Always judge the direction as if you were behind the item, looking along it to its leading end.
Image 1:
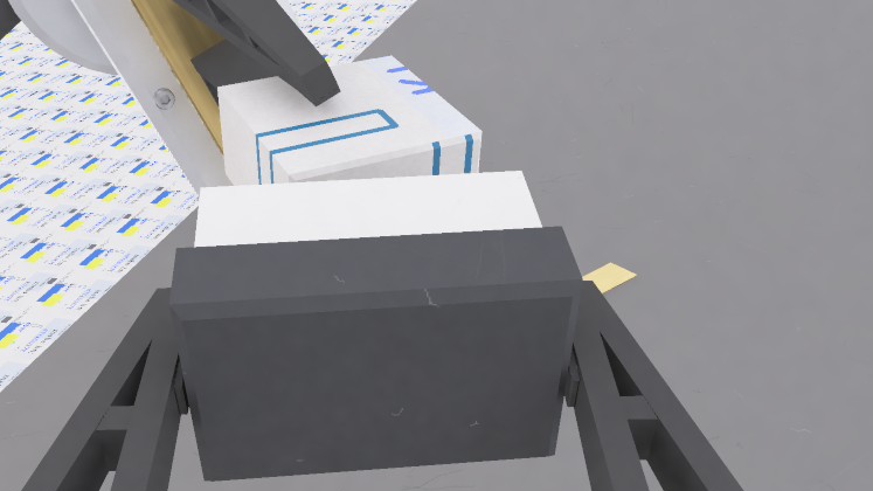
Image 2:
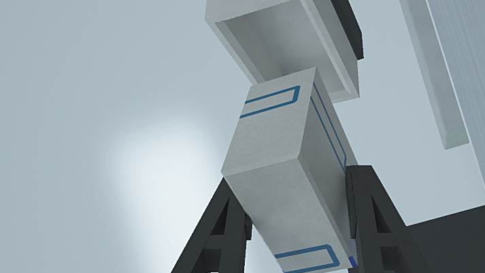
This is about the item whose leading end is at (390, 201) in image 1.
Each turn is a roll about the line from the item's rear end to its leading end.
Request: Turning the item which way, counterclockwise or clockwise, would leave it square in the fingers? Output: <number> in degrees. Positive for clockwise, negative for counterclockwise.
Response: 22
